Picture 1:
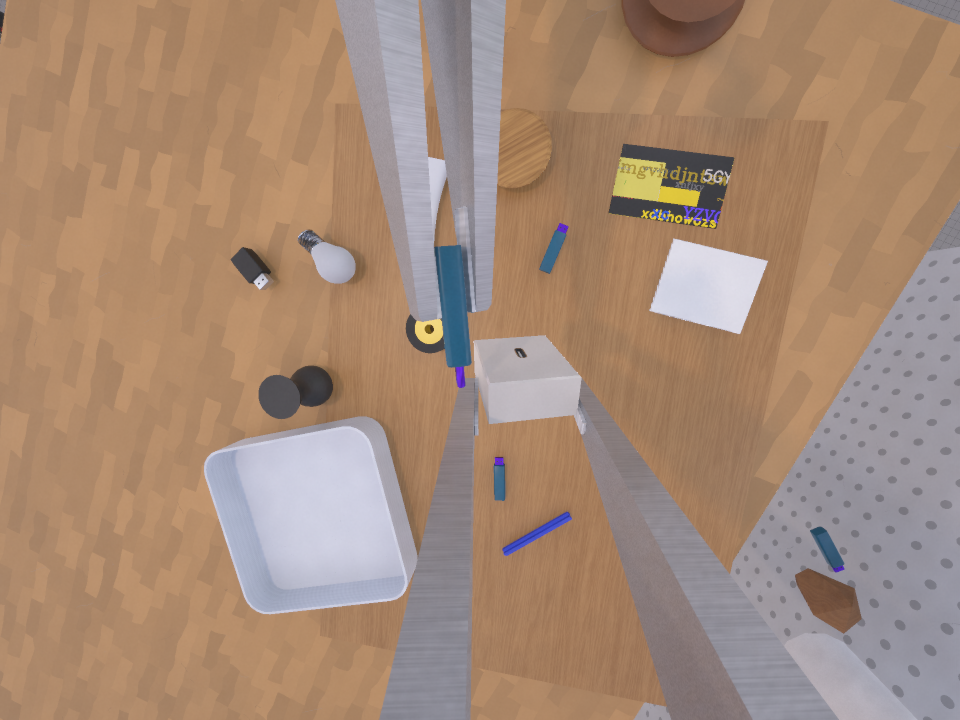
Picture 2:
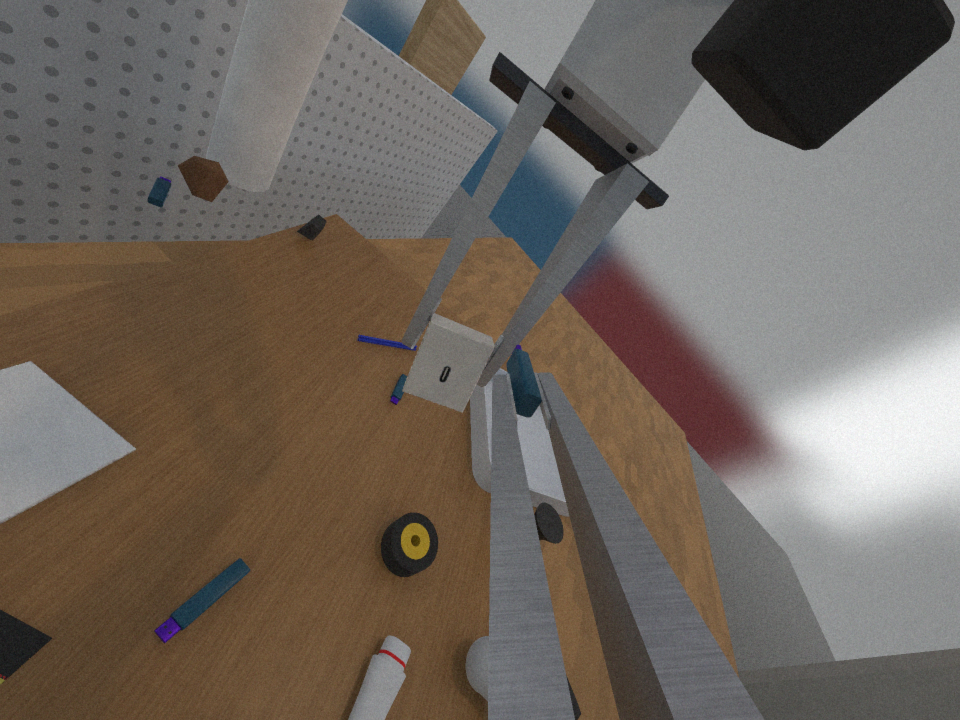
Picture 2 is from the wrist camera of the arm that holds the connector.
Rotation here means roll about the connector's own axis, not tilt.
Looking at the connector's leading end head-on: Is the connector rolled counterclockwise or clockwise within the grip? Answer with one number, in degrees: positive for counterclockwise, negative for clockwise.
26
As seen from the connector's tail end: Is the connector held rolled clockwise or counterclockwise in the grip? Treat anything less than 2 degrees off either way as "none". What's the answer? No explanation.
clockwise
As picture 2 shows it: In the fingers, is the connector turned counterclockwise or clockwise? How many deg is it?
clockwise, 26 degrees
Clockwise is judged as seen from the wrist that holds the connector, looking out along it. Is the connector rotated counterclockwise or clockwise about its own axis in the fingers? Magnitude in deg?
clockwise, 26 degrees
